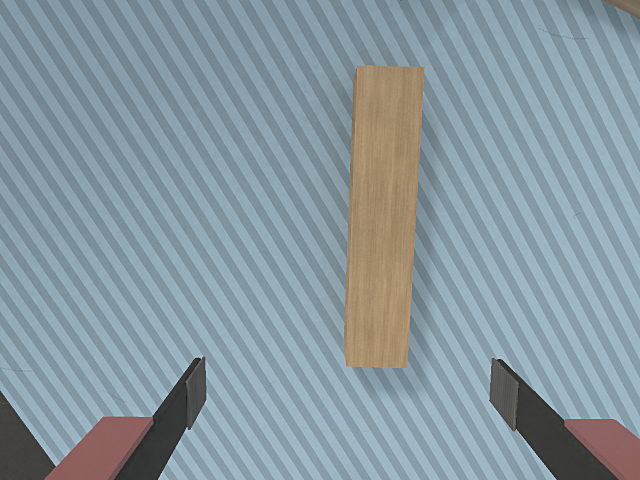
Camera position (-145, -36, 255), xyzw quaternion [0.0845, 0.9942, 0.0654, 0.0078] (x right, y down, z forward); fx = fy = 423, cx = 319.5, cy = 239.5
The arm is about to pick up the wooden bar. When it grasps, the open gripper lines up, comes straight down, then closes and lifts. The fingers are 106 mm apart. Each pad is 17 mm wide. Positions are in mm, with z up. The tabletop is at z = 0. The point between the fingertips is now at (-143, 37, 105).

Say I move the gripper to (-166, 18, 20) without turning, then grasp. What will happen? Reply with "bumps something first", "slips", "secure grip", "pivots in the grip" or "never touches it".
secure grip

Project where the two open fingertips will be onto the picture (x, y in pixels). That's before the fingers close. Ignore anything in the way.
(279, 271) and (466, 271)

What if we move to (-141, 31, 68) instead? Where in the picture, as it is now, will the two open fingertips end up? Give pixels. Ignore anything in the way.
(222, 330) and (453, 331)

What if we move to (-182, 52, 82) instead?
(317, 371) and (564, 372)

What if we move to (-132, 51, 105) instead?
(184, 417) and (464, 418)

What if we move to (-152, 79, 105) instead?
(251, 476) and (526, 477)

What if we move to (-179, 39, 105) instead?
(301, 367) and (587, 369)

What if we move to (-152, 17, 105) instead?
(220, 323) and (510, 325)

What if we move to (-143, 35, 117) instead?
(195, 388) and (503, 390)
